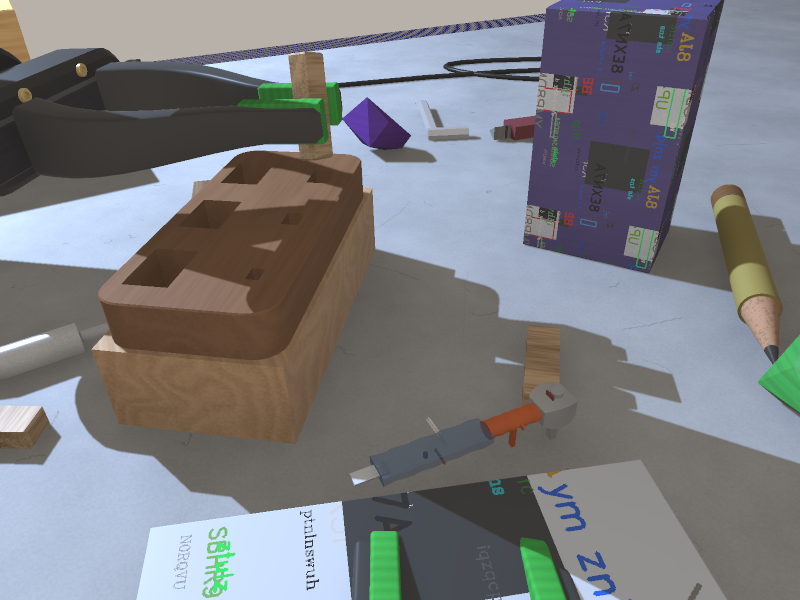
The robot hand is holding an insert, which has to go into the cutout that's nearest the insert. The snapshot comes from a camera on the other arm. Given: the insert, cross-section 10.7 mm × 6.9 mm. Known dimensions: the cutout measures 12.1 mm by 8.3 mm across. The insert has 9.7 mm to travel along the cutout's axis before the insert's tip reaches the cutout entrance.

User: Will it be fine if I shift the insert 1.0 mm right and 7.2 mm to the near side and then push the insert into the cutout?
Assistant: No. That move goes the wrong way. Swing the insert's top 17° to the near side, pivoting on its tip. Turn it 17° counterclockwise, as seen from its top. Move the insert 1.0 mm right and 7.2 mm to the far side. Then guide it straight in.
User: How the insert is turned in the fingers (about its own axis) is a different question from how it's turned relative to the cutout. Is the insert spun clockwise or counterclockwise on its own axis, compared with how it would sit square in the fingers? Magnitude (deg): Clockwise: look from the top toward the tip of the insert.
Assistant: clockwise, 16°
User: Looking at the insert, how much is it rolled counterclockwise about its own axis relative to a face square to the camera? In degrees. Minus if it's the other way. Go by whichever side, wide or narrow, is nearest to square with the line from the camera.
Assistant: -35
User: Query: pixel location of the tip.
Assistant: x=317, y=159
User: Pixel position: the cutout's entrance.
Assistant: x=321, y=176
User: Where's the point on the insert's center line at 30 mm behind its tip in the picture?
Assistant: x=307, y=70
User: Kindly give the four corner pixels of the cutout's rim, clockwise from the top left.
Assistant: x=315, y=169, x=336, y=170, x=327, y=183, x=306, y=182
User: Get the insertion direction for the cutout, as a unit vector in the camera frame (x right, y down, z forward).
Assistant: [0.02, 0.83, 0.56]
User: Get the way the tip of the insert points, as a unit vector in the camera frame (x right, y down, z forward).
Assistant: [0.07, 0.95, 0.30]
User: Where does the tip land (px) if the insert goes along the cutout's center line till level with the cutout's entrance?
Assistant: x=319, y=184
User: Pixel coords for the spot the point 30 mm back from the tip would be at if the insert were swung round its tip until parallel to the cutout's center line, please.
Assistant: x=308, y=73
